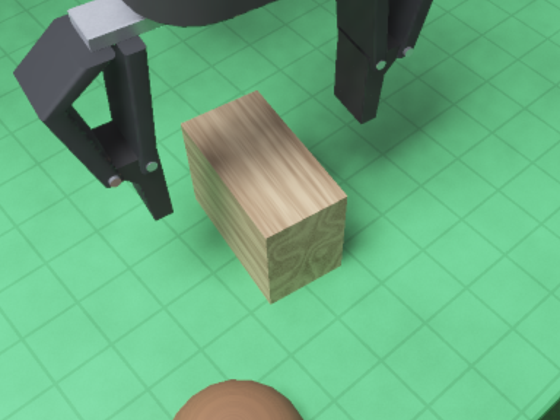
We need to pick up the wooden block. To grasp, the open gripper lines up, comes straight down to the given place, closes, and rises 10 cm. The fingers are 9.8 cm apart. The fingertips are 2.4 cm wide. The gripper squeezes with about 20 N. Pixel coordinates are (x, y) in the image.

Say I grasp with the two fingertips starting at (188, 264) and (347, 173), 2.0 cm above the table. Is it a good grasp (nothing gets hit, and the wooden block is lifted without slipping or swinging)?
Yes.
